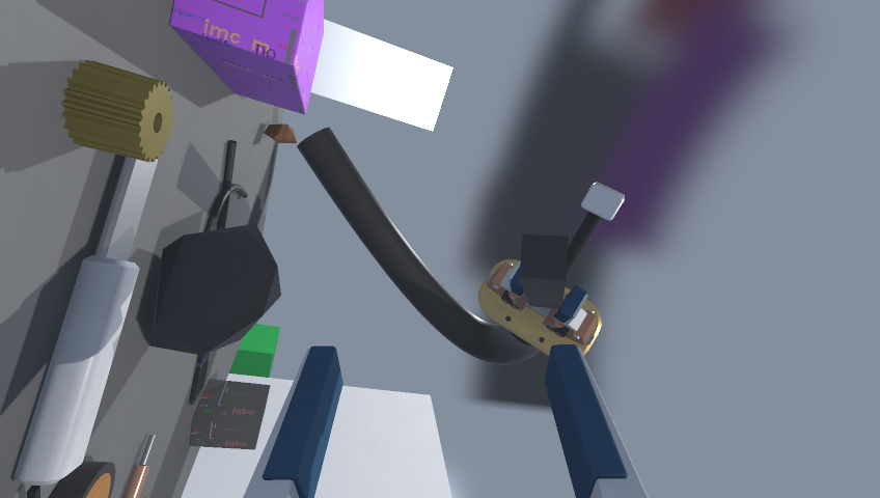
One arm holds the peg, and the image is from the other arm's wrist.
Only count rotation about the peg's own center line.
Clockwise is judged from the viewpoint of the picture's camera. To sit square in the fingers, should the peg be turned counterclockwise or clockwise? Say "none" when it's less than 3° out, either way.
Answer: clockwise
